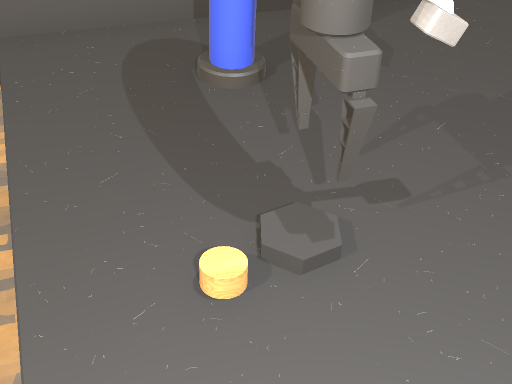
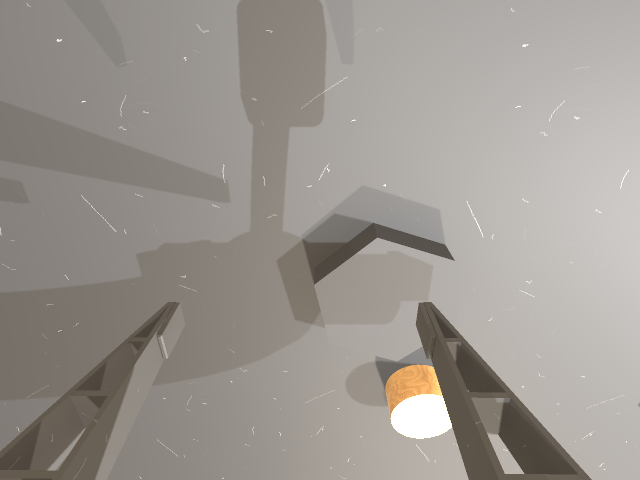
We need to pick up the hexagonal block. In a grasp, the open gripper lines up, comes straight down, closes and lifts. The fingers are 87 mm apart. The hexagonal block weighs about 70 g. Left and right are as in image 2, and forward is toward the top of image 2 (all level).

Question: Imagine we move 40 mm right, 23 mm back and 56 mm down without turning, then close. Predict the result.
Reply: It's held firmly, and lifts cleanly.
